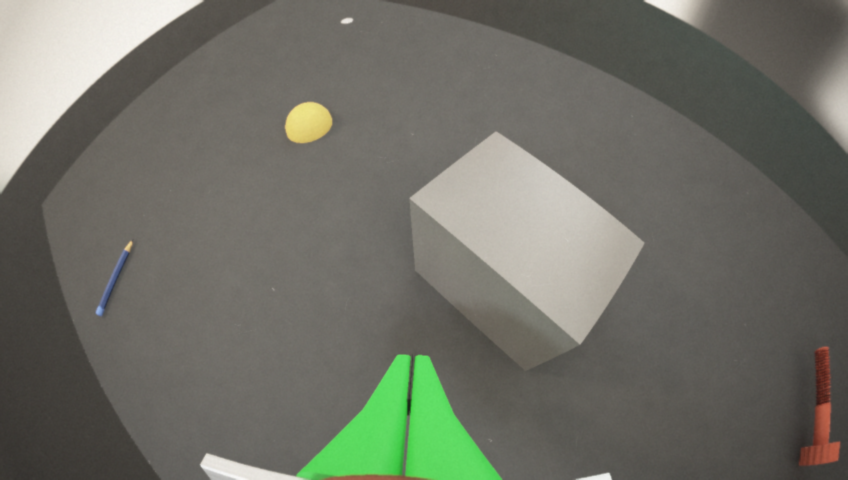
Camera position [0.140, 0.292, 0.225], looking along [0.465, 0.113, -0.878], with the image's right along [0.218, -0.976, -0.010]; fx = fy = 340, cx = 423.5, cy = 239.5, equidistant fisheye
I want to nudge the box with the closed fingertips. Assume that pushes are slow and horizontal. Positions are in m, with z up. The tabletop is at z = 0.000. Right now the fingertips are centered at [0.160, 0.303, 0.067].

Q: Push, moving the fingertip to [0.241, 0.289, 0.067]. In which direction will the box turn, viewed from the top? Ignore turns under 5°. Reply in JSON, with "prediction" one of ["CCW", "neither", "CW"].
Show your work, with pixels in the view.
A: The push goes from [413, 362] to [472, 219].
In the view, it goes mostly up.
The center of mass is at [515, 259]. Projected to the push's height, it's at [525, 241].
The push's line passes left of the center of mass.
Pushing up, left of the center of mass, turns it clockwise.
Answer: {"prediction": "CW"}
